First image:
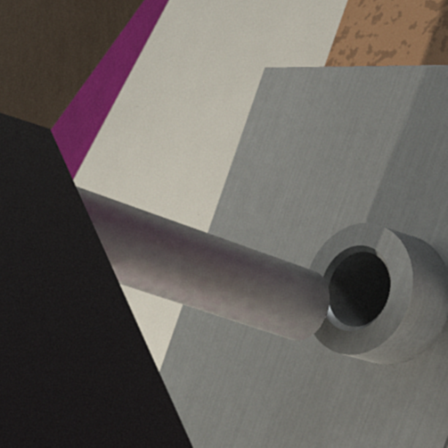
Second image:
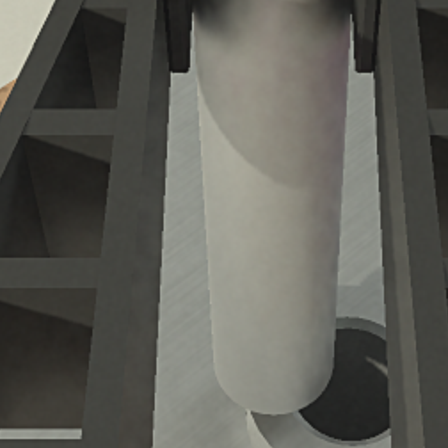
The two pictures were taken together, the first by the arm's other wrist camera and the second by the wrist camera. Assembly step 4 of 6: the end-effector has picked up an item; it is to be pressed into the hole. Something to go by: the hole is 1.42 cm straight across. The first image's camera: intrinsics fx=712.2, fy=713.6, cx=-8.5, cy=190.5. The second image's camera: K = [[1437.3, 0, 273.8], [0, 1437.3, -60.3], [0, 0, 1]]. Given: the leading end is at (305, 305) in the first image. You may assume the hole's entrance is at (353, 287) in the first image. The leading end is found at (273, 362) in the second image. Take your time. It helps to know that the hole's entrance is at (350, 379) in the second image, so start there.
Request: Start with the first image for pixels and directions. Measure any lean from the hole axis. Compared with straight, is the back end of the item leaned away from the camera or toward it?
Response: Away from the camera
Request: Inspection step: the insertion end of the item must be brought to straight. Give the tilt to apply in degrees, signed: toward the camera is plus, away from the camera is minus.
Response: -2°
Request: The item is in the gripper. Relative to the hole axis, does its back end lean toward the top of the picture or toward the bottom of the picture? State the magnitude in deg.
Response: up, 2°
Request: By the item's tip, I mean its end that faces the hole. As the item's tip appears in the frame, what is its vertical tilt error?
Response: Tip tilted down
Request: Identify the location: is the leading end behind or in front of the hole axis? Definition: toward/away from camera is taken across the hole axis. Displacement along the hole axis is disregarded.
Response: behind
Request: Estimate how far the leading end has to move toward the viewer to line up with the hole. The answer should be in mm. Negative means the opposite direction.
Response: 7
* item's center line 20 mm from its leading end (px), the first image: (218, 276)
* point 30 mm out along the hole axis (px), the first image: (220, 247)
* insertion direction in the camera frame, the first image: [0.92, 0.27, 0.29]
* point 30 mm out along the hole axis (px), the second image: (361, 246)
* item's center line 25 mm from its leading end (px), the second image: (273, 238)
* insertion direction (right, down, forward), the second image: [0.00, 0.68, 0.73]
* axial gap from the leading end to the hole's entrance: 3 mm
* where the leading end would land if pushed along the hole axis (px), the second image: (273, 375)
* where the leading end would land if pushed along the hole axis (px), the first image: (318, 309)
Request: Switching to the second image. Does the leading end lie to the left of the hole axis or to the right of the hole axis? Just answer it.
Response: left
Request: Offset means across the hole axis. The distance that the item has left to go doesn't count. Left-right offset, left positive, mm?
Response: 9 mm
